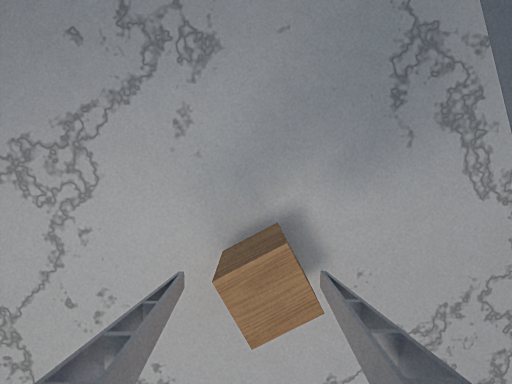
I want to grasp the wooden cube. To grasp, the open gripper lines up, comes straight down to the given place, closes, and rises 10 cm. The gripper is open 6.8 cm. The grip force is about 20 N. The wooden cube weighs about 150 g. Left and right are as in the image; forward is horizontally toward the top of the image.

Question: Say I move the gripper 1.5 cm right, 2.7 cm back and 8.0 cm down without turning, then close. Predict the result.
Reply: A finger hits the wooden cube on the way in.
